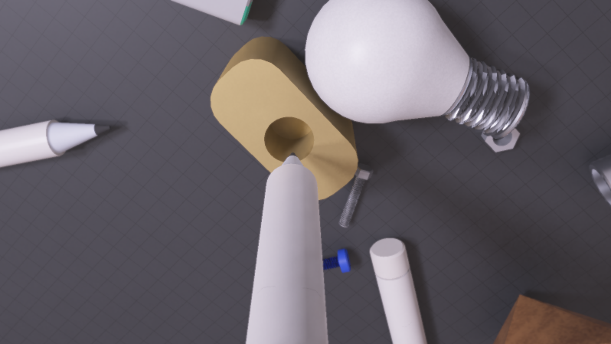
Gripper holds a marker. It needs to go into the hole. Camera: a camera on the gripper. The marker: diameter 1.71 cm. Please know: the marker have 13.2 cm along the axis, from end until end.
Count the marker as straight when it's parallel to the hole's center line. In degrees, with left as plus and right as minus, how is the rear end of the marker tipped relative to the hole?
-2°
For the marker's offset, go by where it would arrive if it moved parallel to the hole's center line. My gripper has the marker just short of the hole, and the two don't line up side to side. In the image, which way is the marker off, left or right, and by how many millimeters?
Right, 2.1 mm
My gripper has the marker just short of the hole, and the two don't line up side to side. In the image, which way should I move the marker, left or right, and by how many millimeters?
Left, 2.1 mm
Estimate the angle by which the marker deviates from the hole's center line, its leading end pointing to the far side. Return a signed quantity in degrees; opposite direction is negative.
1
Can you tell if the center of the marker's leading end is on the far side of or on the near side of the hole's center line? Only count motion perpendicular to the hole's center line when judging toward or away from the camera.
far side
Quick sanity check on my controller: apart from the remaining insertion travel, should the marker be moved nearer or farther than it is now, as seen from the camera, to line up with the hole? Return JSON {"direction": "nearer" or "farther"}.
{"direction": "nearer"}
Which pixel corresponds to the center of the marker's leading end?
[292, 154]
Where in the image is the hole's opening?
[289, 140]
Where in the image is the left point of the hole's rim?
[264, 137]
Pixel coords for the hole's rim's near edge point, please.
[291, 116]
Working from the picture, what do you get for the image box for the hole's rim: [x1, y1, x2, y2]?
[264, 116, 314, 162]
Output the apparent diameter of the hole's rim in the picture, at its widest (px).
50 px
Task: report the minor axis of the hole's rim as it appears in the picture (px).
46 px
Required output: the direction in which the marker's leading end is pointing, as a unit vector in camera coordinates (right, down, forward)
[0.05, -0.37, 0.93]
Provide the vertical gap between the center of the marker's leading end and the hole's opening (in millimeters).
6.7 mm
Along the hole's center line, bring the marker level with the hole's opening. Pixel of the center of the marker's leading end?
[293, 147]
